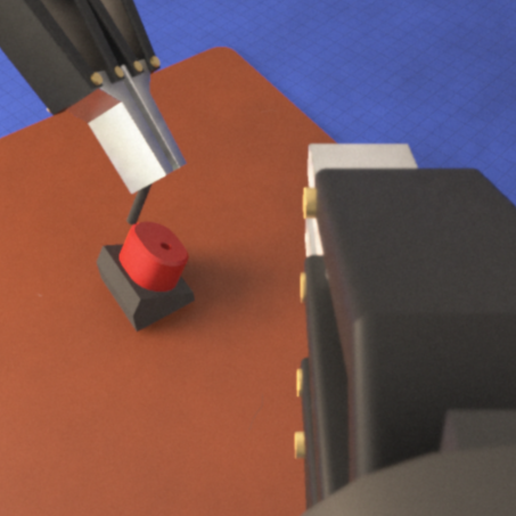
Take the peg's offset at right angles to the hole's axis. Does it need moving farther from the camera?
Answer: No.
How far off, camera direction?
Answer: 4.3 mm too far from the camera.
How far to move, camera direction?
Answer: 4.3 mm toward the camera.
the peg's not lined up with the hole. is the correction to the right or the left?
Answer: to the right
